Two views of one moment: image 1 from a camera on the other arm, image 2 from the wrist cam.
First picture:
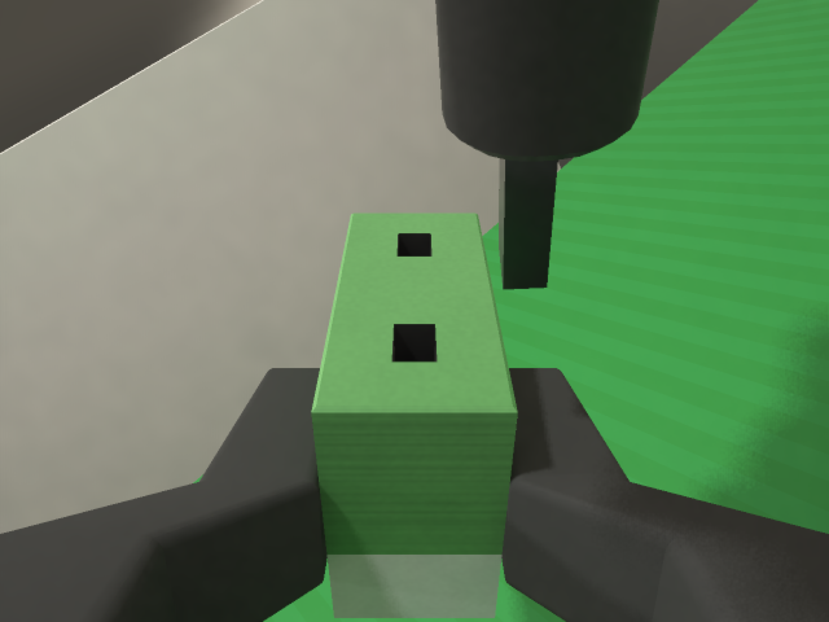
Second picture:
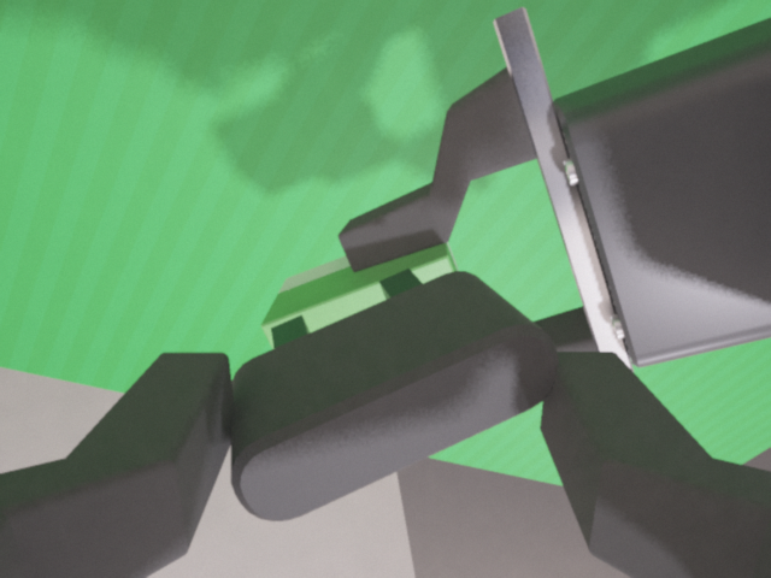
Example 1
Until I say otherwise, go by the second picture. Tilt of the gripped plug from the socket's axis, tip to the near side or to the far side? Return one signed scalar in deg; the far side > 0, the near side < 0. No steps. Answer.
+4
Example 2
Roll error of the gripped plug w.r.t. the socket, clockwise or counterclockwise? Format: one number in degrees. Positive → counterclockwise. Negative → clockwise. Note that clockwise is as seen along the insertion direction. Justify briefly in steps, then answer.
Across its tip, its midline runs from (274, 335) to (411, 276)
Matched to the socket, that would run from (275, 338) to (410, 274)
So it's rolled about 2° clockwise
=> -2
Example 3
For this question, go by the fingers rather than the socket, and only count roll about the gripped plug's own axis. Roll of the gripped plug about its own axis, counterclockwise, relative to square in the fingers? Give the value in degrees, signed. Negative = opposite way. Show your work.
Across its tip, its midline runs from (274, 335) to (411, 276)
Square in the fingers, that would run from (268, 312) to (415, 299)
So it's rolled about 20° counterclockwise
=> +20
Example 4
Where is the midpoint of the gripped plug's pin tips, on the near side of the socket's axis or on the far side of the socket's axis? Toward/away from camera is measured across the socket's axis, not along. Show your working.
The second picture: tip at (343, 305), socket at (368, 329)
The first picture: tip at (512, 198), socket at (414, 287)
Let g be the gap along the axis, d the offset away from the second picture's camera, and s the offset to the right in the second picture
s ≈ -5.7 mm
In the second picture it looks -3.8 mm out along the axis: 0.41 g + 0.91 d + 0.05 s = -3.8
In the first picture it looks 9.4 mm out along the axis: 0.86 g + 0.27 d - 0.43 s = 9.4
Solving: g = 10.8 mm, d = -8.7 mm
=> near side
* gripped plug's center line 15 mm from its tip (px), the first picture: (516, 64)
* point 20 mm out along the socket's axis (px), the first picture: (414, 113)
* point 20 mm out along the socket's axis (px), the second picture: (362, 374)
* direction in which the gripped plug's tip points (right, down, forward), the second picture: [-0.23, -0.32, 0.92]
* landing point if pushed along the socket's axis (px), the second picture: (348, 286)
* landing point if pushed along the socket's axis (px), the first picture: (504, 286)
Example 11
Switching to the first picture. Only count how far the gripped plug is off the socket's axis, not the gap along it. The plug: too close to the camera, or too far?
Too far
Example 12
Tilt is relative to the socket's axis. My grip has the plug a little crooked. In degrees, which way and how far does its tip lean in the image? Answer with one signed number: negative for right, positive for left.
-4°
